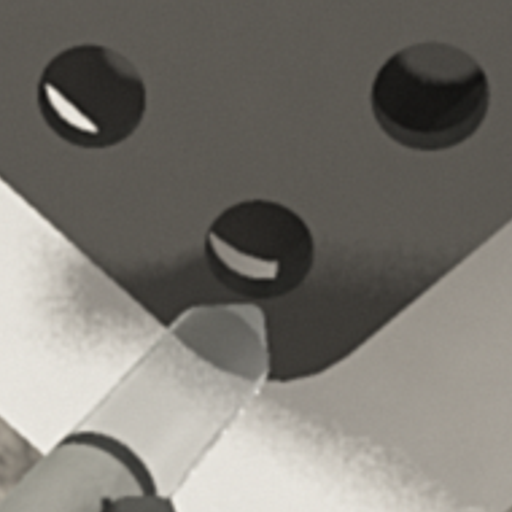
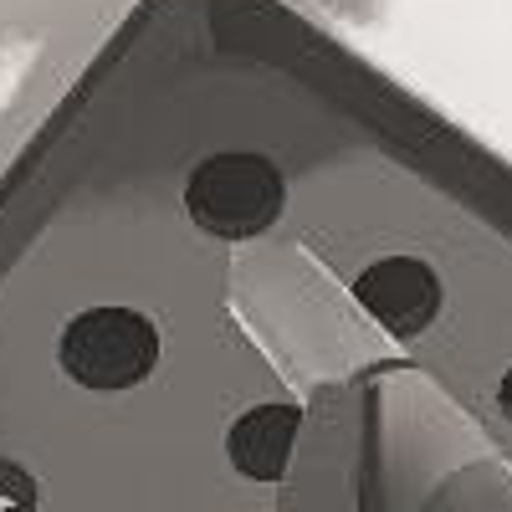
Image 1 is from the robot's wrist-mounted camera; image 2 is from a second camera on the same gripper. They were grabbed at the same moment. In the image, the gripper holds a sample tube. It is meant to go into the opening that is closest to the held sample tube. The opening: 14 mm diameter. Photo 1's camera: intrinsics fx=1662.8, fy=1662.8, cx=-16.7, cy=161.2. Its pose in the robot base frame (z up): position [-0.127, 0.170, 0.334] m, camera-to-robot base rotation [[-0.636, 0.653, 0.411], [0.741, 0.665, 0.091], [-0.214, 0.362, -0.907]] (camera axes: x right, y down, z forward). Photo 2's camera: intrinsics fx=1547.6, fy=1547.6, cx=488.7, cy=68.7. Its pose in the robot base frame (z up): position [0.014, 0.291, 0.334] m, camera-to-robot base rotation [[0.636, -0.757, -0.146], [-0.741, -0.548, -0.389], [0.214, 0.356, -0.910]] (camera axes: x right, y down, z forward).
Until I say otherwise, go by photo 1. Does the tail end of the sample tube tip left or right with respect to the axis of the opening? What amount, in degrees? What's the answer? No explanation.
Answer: left, 17 degrees
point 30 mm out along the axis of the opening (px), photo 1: (242, 359)
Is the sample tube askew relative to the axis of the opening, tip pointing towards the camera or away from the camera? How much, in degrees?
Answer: towards, 2 degrees
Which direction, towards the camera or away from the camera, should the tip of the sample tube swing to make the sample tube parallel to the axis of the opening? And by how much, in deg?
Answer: away, 2 degrees
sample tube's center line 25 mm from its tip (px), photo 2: (318, 337)
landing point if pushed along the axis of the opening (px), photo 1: (260, 255)
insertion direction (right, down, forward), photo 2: [-0.21, -0.36, 0.91]
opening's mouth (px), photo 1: (259, 250)
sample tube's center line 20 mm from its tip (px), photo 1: (186, 389)
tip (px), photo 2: (242, 249)
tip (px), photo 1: (251, 316)
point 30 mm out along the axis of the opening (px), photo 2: (251, 300)
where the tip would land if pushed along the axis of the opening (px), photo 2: (233, 191)
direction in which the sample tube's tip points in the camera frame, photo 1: [0.49, -0.33, 0.81]
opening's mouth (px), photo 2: (235, 195)
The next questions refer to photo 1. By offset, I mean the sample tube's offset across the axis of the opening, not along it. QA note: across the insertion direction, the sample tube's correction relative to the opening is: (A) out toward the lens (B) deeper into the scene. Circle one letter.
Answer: A
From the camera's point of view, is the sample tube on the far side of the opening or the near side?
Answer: The far side
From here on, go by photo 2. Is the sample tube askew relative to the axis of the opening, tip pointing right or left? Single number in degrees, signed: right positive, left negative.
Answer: -17
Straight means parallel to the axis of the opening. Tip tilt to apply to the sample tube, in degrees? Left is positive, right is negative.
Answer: -17°
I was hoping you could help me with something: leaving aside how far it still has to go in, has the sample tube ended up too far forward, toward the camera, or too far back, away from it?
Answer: forward
